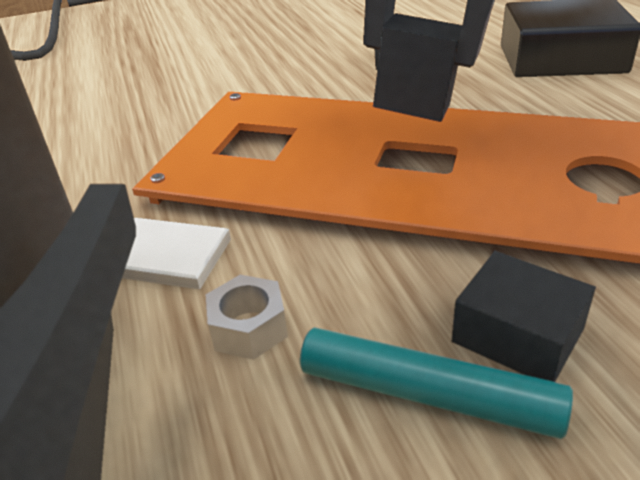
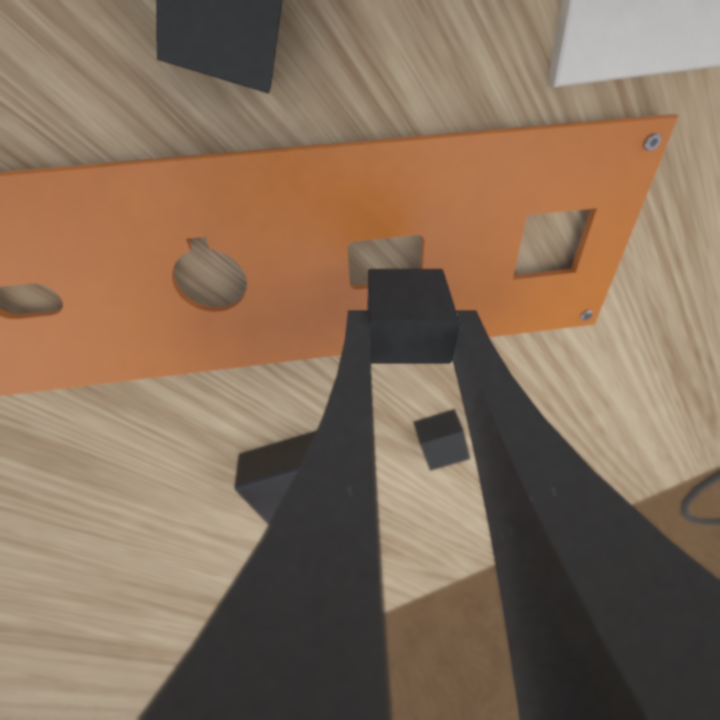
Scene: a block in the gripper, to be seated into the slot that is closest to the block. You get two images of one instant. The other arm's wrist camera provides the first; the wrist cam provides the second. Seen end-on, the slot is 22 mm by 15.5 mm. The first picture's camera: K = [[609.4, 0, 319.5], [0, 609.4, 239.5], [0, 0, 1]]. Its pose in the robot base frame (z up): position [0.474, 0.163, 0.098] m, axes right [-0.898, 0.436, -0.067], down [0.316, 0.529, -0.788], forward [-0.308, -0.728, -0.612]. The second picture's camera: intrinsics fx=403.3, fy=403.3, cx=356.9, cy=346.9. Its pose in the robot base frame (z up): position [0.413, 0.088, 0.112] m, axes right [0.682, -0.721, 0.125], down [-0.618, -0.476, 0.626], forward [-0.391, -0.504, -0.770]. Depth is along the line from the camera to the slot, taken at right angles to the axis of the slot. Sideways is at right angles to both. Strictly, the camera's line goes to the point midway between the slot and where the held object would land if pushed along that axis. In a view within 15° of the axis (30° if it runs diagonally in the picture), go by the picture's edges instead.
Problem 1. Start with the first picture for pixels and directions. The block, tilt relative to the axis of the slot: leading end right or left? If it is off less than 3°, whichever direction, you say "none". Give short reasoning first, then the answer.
Leading end at [411, 105]
20 mm back along its center line: [424, 32]
If it were straight, that would be at [413, 31]
The difference has a component of 10.4 px right
At about 4.03 px/mm, that's 10.4 / 4.03 = 2.6 mm
Its tail end leans asin(2.6 / 20) = 7° that way, so its leading end points left
=> left
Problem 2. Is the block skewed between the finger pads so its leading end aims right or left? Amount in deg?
0°
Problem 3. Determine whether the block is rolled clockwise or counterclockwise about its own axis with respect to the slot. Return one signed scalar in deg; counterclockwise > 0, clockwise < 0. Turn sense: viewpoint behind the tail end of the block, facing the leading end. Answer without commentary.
-3
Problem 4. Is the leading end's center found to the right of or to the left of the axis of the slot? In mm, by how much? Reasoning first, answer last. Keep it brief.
Leading end at [411, 105], slot at [416, 156]
Gap along the axis ≈ 16.1 mm
Pushed straight in, it lands at [410, 156]
Its miss has a component of 6.3 px left
Scale that way ≈ 3.51 px/mm
Offset = 6.3 / 3.51 = 1.8 mm
=> 1.8 mm left
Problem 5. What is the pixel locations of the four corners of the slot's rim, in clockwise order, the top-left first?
[385, 140], [459, 147], [451, 174], [372, 166]
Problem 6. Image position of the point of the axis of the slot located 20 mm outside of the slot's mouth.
[418, 91]
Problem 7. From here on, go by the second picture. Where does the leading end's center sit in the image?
[404, 289]
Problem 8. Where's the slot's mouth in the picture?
[386, 263]
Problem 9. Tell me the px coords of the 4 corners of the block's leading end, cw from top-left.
[367, 268], [444, 268], [437, 309], [367, 309]
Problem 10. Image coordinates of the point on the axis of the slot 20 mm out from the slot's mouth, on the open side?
[400, 300]
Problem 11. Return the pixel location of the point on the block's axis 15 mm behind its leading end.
[409, 325]
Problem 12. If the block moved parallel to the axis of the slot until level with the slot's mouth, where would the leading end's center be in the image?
[392, 261]
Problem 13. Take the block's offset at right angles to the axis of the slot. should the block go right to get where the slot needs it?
no
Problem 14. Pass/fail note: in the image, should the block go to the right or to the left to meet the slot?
To the left
